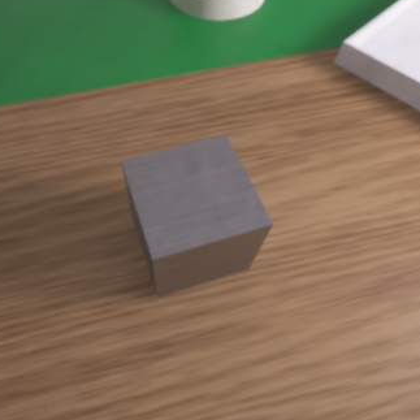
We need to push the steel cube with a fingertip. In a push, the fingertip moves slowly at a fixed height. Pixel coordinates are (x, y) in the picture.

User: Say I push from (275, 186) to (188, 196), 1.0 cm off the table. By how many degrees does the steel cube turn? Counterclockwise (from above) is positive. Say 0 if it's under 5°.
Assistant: 31
